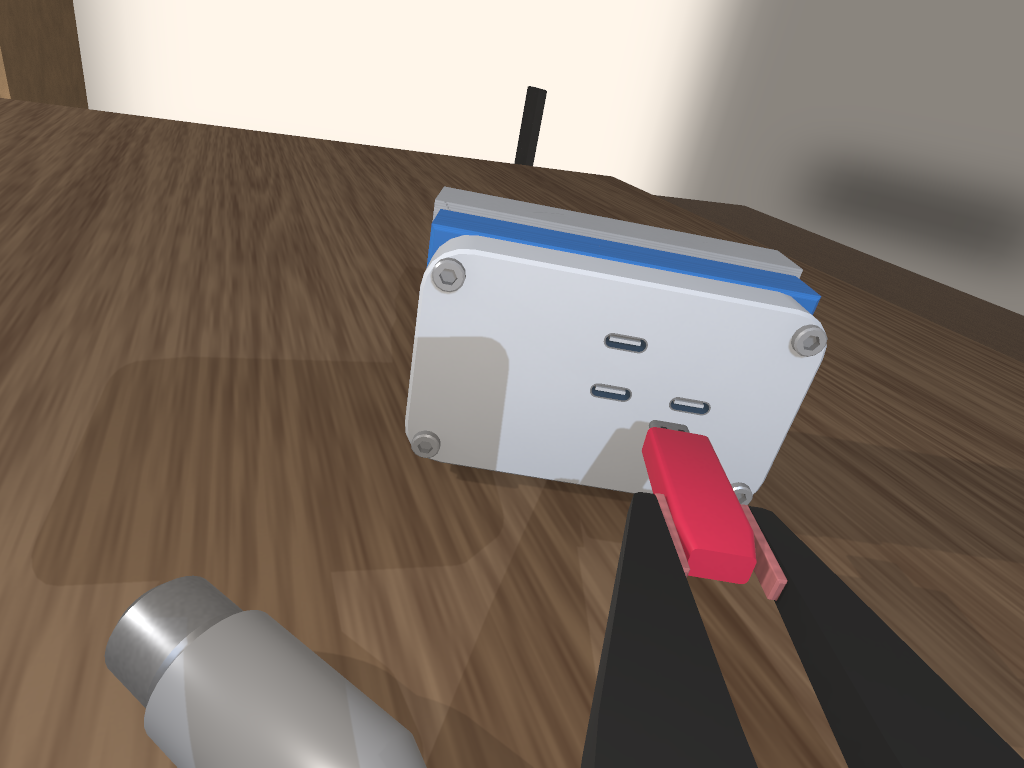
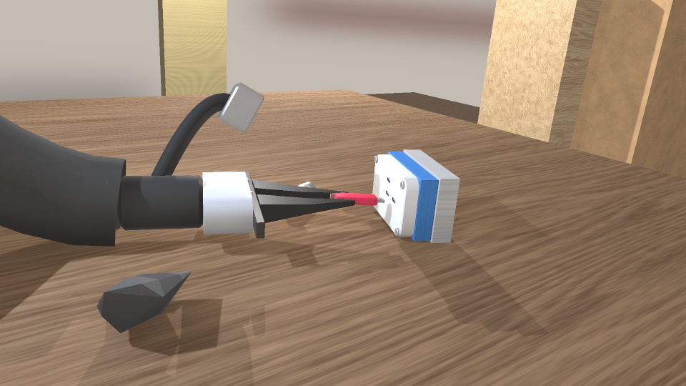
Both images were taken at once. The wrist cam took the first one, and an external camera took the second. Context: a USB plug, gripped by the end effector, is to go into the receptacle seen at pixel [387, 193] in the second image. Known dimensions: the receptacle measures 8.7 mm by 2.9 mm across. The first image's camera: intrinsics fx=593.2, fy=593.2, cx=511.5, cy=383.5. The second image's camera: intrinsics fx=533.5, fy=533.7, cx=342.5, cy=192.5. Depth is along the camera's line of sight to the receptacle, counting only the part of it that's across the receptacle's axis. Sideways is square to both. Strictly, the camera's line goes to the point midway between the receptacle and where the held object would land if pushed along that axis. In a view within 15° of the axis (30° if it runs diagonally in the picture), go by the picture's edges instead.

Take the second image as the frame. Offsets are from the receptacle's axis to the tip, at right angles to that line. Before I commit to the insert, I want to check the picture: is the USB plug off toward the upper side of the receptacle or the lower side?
It's off toward the lower side in the picture.

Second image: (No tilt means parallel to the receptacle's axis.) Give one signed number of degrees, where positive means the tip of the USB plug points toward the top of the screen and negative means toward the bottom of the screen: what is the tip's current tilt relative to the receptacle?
-3

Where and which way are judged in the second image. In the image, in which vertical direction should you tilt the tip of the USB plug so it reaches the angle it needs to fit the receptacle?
Up

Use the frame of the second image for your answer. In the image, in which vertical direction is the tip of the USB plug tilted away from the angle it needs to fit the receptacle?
Down

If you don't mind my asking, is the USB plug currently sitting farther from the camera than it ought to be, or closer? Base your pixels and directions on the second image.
closer

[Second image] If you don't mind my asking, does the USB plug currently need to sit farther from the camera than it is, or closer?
farther

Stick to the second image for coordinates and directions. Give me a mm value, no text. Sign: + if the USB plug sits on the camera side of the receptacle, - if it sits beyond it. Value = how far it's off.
10.6
